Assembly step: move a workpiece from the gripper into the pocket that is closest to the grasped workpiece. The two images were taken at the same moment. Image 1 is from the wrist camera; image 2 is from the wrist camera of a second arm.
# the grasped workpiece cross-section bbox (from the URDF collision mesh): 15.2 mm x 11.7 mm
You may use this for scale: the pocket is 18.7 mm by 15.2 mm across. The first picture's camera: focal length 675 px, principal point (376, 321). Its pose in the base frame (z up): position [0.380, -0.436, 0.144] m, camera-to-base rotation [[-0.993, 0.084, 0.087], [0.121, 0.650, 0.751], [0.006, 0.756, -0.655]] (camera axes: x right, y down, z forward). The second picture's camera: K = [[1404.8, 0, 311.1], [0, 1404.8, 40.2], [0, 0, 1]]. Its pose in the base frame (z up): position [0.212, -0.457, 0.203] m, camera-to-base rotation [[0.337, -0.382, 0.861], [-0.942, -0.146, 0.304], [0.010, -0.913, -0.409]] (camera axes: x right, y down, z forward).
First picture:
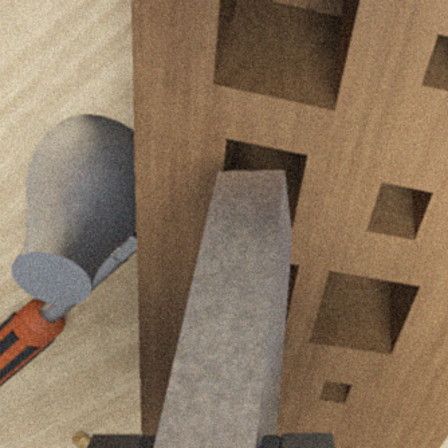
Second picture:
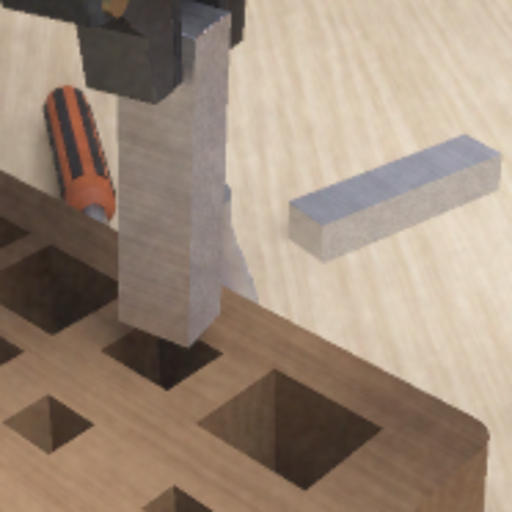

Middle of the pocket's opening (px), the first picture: (261, 186)
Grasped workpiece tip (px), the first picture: (256, 205)
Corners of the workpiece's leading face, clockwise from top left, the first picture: (218, 170), (284, 169), (292, 237), (231, 239)
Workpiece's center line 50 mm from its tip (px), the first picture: (224, 426)
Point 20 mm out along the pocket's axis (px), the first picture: (249, 256)
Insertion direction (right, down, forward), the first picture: [-0.01, -0.76, 0.66]
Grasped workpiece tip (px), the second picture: (169, 317)
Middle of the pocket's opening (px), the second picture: (161, 352)
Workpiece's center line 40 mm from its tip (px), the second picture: (172, 137)
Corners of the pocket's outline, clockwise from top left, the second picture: (99, 350), (157, 315), (224, 353), (167, 391)
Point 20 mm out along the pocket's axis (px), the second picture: (158, 263)
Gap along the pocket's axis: 9 mm
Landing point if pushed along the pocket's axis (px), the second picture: (171, 356)
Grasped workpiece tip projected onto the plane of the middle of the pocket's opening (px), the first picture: (261, 176)
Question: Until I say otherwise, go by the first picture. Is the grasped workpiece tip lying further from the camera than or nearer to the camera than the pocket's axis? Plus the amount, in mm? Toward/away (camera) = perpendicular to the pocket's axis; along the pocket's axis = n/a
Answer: Nearer, 2 mm
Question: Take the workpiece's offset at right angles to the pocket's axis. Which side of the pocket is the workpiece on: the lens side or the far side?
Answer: the lens side
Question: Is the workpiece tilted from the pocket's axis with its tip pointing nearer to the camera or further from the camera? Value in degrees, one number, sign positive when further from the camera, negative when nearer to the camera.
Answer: 4.4
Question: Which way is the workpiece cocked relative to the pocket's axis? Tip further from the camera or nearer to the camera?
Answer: Further
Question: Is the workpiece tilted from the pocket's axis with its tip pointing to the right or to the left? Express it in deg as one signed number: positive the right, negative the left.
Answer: -0.8
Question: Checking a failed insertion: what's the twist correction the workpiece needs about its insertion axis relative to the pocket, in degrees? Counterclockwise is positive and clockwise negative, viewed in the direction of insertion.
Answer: -14.0°
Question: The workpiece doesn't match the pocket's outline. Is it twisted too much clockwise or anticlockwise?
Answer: anticlockwise
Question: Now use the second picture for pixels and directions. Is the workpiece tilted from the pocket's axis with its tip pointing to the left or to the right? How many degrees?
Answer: Left, 2.4 deg
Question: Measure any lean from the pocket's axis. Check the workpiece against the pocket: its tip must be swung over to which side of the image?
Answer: Right
